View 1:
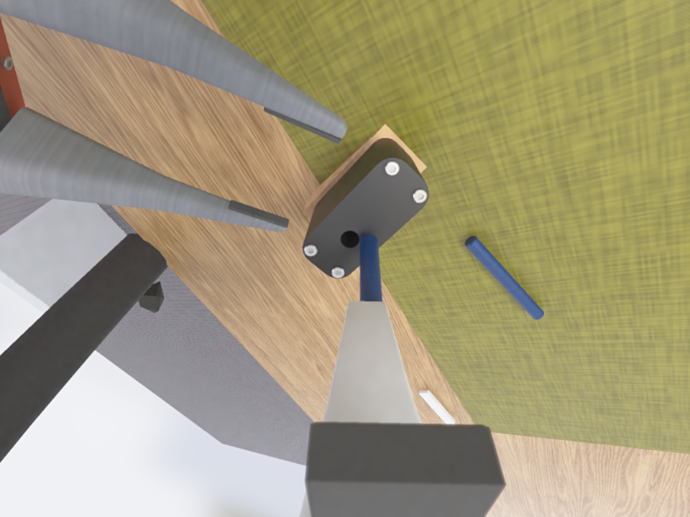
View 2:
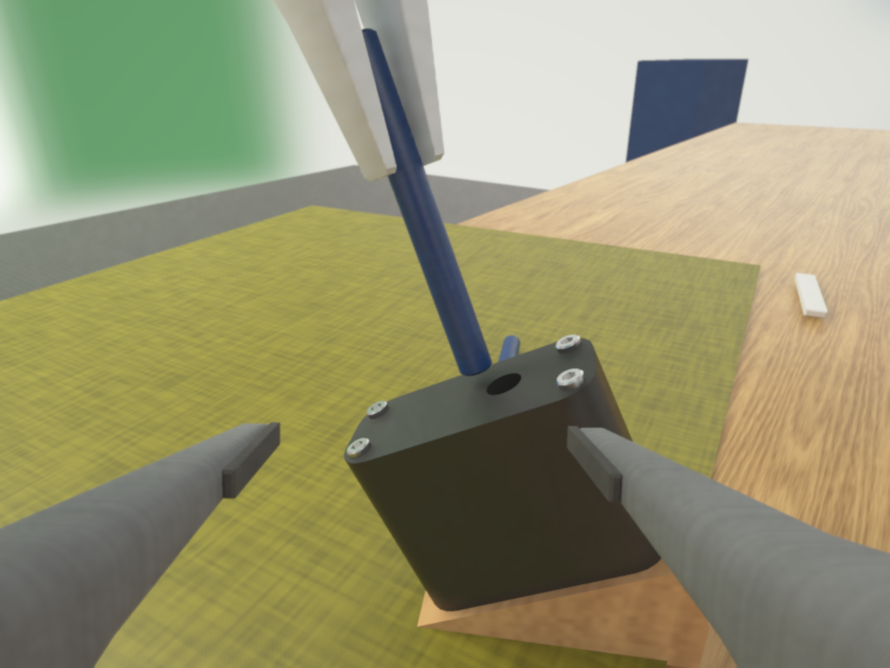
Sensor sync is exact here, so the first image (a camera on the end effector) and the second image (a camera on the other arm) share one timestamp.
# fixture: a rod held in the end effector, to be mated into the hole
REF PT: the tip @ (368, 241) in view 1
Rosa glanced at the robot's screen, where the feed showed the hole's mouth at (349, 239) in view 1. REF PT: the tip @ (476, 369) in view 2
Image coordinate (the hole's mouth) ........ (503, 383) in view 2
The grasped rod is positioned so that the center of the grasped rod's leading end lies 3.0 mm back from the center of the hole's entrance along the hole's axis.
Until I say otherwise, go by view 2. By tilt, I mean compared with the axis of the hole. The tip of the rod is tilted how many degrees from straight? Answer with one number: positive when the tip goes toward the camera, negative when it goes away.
+3°
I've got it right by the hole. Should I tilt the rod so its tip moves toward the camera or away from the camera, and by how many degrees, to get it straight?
Tip away from the camera, 3°
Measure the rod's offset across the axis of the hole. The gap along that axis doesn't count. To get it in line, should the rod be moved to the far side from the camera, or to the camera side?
To the camera side, 7.7 mm.
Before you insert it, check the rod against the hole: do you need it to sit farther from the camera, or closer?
Closer
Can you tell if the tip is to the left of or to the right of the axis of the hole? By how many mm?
4.3 mm left
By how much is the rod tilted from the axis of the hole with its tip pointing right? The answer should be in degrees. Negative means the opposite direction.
-6
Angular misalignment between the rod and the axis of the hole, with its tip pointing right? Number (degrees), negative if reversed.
-6
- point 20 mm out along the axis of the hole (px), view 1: (348, 259)
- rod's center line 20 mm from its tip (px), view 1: (369, 266)
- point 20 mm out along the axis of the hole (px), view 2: (468, 311)
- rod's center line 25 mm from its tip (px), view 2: (442, 275)
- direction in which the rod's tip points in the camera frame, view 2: [0.33, 0.90, 0.27]
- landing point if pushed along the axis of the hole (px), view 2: (481, 379)
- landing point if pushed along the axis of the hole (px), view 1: (368, 238)
